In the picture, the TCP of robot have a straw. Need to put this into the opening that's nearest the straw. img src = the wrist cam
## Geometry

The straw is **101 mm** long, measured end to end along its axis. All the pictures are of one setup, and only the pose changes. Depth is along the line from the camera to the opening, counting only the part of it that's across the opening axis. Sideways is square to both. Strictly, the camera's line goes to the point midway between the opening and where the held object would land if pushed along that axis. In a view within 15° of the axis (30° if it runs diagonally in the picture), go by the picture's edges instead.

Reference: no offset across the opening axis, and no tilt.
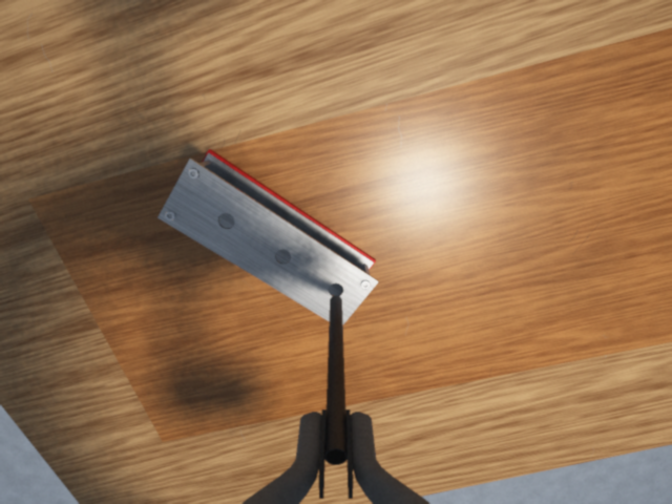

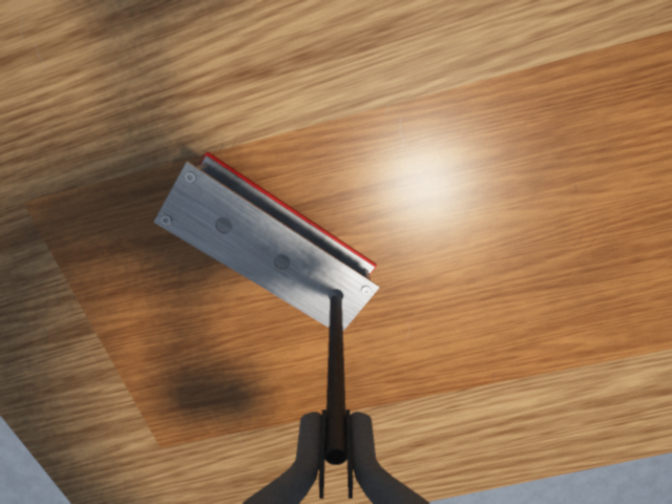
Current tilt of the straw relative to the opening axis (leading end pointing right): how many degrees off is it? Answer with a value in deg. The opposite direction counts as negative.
-0.1
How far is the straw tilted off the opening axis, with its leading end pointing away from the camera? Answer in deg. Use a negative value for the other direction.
0.0
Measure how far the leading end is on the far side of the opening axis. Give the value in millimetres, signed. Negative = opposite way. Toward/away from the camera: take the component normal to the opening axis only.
-1

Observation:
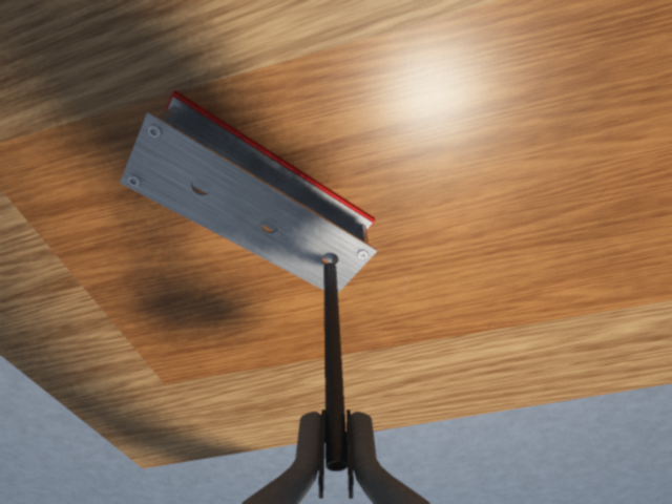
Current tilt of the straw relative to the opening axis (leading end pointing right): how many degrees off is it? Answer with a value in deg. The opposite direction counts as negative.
-2.0
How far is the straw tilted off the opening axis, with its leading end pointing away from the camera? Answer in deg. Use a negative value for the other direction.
-0.7
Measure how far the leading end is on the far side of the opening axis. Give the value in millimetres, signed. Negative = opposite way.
2

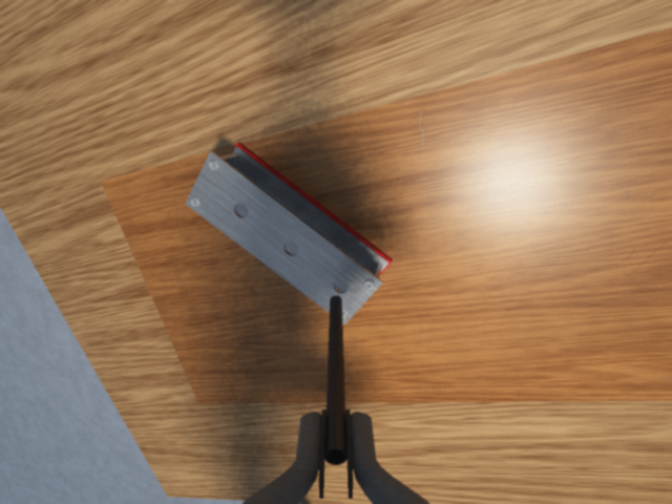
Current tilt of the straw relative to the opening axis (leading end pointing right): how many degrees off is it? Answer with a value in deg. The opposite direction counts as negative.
-12.7
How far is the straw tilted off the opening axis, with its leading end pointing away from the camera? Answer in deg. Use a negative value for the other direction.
7.3
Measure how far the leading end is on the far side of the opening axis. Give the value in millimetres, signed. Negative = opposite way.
1

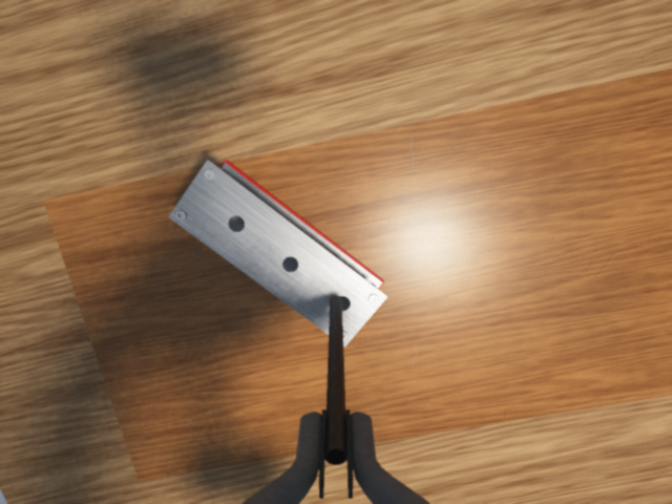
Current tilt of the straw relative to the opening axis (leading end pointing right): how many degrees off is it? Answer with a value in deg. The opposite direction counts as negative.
-1.6
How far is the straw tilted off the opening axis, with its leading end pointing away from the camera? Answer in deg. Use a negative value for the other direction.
-9.9
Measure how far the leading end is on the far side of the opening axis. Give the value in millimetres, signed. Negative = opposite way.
-3

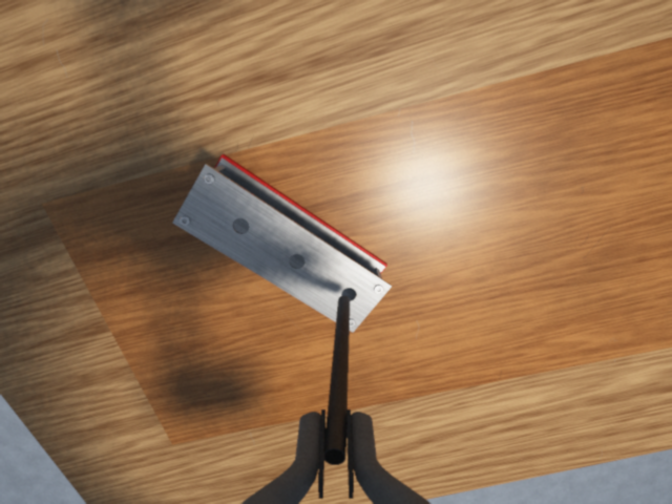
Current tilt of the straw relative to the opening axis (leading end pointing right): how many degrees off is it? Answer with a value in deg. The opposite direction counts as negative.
2.9
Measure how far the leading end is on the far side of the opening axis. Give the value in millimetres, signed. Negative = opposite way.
-3

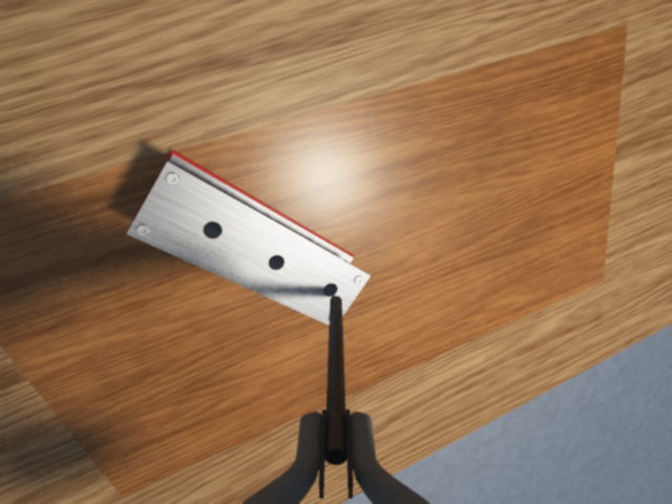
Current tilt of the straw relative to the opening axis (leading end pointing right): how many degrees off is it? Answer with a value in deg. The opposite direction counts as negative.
15.3
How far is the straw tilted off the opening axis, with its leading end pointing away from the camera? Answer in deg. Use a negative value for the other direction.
9.7
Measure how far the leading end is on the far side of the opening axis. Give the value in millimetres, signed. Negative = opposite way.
2

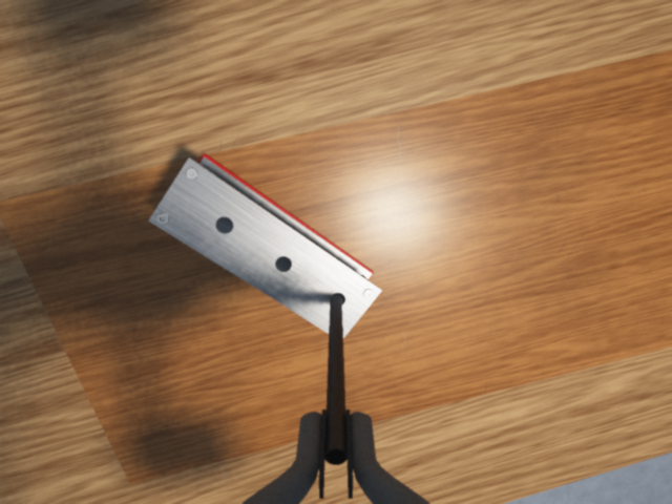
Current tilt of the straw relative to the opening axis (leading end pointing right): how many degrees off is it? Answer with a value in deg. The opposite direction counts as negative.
6.4
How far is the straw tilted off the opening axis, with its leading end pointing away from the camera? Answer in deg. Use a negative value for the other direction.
-3.9
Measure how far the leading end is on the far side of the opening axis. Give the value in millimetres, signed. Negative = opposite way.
-1
